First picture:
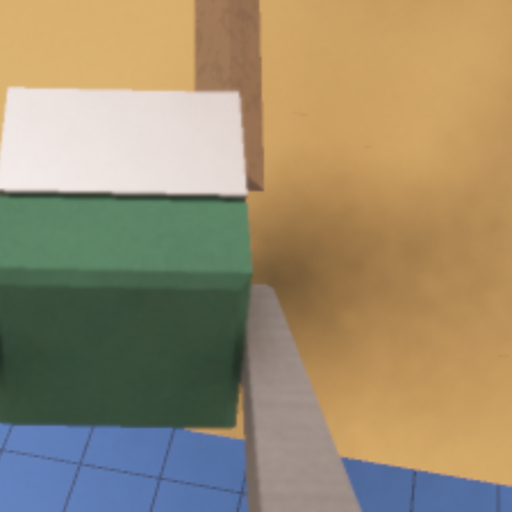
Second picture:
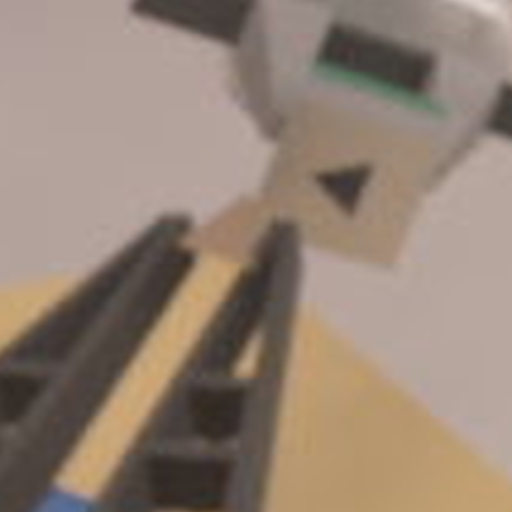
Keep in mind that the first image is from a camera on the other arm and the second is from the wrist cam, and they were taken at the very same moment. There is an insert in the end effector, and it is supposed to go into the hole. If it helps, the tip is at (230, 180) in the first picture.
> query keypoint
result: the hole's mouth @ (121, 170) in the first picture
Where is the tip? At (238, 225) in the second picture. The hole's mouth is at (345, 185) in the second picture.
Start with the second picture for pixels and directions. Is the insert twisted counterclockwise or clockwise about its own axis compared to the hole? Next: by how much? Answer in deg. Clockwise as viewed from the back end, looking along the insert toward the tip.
Counterclockwise, 27°
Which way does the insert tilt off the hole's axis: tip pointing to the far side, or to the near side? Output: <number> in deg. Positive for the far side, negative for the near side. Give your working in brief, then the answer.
If it were straight, the insert would be seen about 20° from end-on
It's seen about 2° from end-on
Its back end leans 20 - 2 = 18° to the near side, so its tip points to the far side
So: 18
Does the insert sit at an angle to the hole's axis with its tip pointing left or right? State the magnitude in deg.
Left, 1°
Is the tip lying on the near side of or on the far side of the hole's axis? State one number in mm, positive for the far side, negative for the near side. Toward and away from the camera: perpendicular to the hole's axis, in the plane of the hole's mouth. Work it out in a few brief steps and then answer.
The second picture: tip at (238, 225), hole at (345, 185)
The first picture: tip at (230, 180), hole at (121, 170)
Let g be the gap along the axis, d the offset away from the second picture's camera, and s the offset to the right in the second picture
s ≈ -11.7 mm
In the second picture it looks 7.4 mm out along the axis: 0.3 g + 0.95 d + 0.09 s = 7.4
In the first picture it looks -0.9 mm out along the axis: 0.67 g - 0.74 d + 0.05 s = -0.9
Solving: g = 6.9 mm, d = 6.7 mm
So: 6.7
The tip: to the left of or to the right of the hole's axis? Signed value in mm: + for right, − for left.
-11.7
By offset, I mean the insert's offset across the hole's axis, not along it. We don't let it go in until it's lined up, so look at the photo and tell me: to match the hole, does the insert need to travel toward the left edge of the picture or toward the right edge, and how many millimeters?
Toward the right edge, 11.7 mm
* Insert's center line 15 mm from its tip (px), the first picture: (228, 60)
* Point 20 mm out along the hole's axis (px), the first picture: (124, 45)
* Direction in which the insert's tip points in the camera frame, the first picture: [-0.03, 0.86, -0.50]
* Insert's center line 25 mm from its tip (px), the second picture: (233, 229)
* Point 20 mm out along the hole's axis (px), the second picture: (334, 232)
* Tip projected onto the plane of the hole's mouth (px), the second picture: (245, 209)
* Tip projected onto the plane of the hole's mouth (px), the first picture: (232, 227)
